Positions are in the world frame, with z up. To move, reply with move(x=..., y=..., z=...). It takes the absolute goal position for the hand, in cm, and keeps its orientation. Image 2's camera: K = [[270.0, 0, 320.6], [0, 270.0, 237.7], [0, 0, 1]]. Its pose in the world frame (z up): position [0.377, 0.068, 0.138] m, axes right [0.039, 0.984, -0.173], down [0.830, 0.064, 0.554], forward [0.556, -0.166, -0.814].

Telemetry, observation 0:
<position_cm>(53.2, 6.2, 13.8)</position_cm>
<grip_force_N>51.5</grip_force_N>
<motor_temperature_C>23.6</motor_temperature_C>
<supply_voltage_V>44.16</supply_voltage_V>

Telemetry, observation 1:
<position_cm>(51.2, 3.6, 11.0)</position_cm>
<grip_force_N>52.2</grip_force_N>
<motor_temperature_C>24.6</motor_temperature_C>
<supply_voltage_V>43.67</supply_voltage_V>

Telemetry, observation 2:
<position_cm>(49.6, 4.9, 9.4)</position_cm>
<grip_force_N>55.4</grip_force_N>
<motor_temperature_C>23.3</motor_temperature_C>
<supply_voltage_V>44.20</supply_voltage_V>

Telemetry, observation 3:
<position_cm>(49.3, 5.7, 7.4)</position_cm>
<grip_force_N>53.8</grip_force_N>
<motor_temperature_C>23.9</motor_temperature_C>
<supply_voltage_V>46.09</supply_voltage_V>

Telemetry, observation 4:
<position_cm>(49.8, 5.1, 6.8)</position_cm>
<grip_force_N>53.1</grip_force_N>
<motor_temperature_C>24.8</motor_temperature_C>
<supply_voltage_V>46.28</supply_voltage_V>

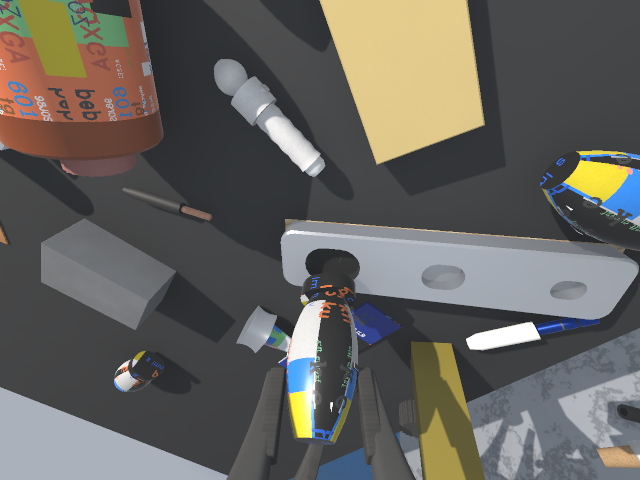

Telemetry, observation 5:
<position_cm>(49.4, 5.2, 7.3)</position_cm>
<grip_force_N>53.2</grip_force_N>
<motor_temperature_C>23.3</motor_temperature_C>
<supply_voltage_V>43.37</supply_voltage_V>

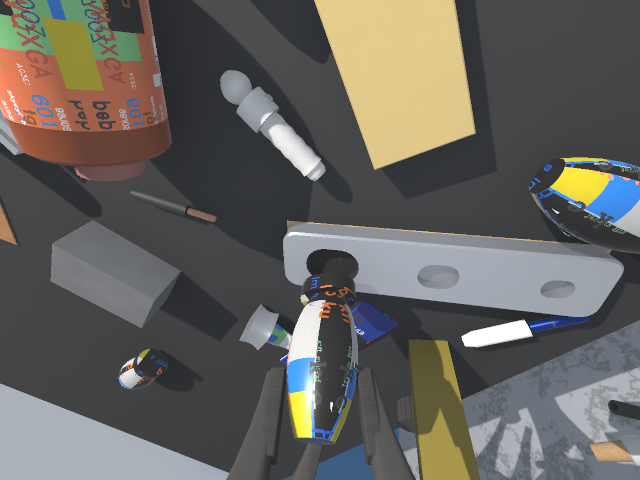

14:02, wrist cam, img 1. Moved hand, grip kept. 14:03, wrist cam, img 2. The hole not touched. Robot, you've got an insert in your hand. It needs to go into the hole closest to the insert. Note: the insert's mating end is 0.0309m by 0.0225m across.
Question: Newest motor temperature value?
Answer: 23.3 C
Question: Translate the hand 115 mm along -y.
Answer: move(x=49.4, y=-6.3, z=7.3)
